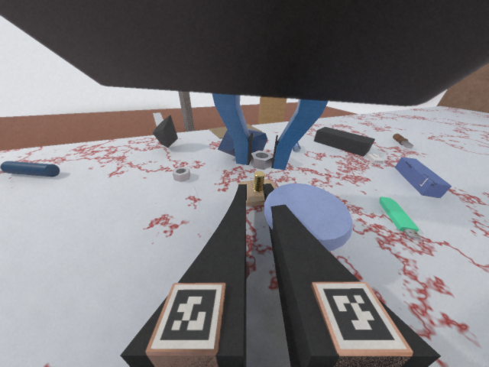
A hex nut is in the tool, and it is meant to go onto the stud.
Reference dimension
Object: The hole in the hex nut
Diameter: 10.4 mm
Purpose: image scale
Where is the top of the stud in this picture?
(259, 173)
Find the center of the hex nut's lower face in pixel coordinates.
(261, 164)
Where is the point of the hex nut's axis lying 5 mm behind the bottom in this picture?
(261, 159)
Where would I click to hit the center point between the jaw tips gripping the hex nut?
(260, 163)
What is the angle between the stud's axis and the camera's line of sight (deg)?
58
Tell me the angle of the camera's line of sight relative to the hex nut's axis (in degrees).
61
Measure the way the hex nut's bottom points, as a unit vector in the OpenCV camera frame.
[-0.04, 0.81, 0.58]
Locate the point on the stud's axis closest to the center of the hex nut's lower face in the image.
(261, 161)
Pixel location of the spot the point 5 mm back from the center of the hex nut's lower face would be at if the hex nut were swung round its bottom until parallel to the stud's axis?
(261, 159)
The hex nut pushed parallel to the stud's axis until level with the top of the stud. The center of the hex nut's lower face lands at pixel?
(259, 176)
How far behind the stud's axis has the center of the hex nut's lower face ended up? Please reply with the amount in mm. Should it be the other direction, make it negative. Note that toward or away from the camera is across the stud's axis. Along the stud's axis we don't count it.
-5.5
